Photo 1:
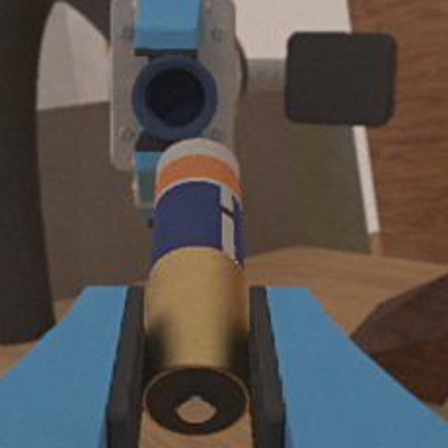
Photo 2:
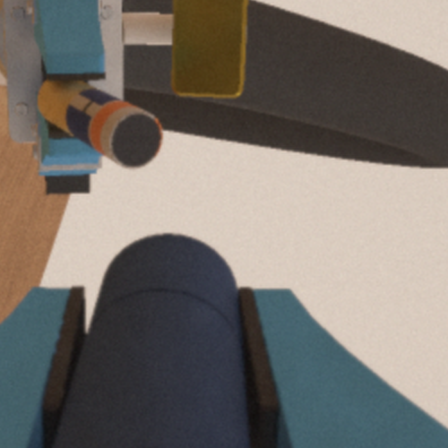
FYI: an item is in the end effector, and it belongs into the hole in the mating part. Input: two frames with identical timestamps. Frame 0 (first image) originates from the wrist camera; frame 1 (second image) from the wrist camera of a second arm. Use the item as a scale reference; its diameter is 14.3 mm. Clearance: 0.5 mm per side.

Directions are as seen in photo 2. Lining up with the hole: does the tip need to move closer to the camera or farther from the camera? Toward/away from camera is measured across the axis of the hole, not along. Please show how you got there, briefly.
Tip at [136, 140], hole at [169, 296]
Gap along the axis ≈ 70.0 mm
Pushed straight in, it lands at [98, 259]
Its miss has a component of 21.6 px closer to the camera
Scale that way ≈ 5.84 px/mm
Offset = 21.6 / 5.84 = 3.7 mm
So: Farther

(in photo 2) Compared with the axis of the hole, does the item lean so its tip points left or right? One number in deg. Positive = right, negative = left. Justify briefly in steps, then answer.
Tip at [136, 140]
50 mm back along its center line: [60, 98]
If it were straight, that would be at [151, 95]
The difference has a component of 86.5 px left
At about 3.46 px/mm, that's 86.5 / 3.46 = 25.0 mm
Its back end leans asin(25.0 / 50) = 30° that way, so its tip points right
So: 30
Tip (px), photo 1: [197, 171]
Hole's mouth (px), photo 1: [174, 97]
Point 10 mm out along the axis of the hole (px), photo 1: [173, 98]
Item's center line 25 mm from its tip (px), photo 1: [197, 269]
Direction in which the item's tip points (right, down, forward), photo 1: [-0.01, -0.56, 0.83]
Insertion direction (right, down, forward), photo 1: [-0.02, -0.06, 1.00]
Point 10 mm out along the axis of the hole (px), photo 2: [172, 270]
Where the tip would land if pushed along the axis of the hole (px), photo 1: [198, 142]
